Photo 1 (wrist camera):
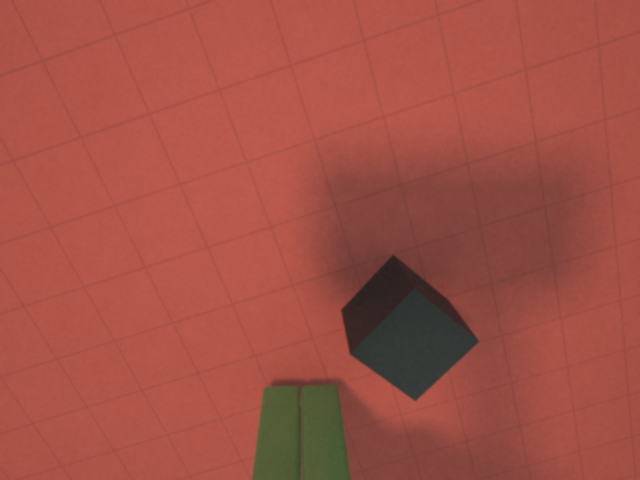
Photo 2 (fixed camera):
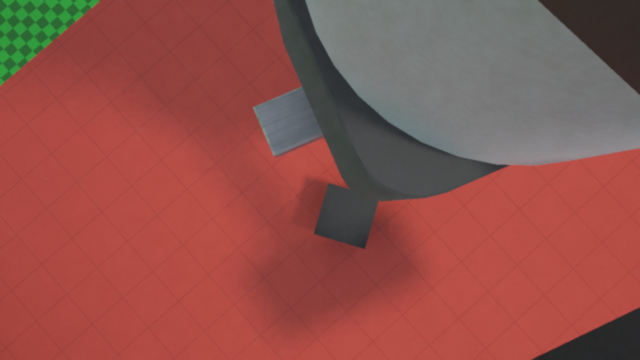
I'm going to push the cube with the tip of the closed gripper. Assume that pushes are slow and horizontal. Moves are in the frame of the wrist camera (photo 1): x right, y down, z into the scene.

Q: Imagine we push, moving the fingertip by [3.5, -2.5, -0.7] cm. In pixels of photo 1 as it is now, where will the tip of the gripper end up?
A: [418, 325]

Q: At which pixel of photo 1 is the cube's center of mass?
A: [403, 324]

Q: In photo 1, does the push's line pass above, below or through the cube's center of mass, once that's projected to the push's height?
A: Below it

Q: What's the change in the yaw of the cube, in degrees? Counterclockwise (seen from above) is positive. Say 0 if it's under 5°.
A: 40
